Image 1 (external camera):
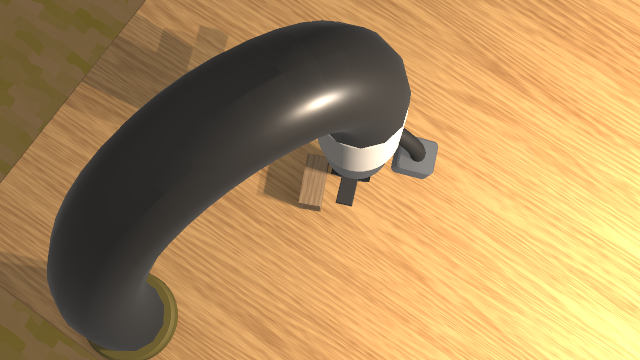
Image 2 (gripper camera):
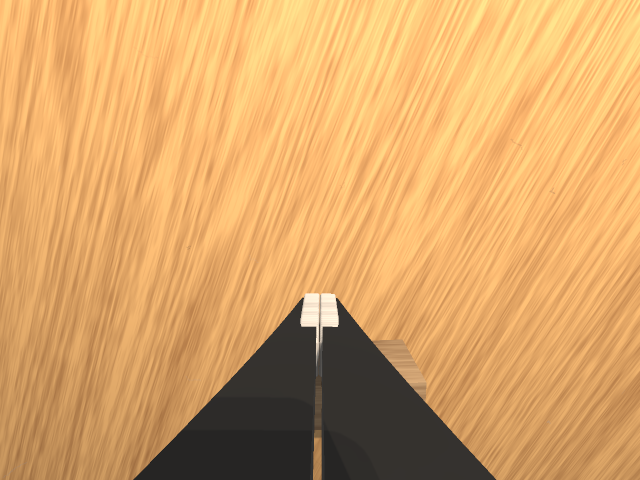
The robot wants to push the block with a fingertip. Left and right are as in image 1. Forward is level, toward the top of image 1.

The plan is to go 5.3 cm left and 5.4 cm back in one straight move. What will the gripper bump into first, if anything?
The block
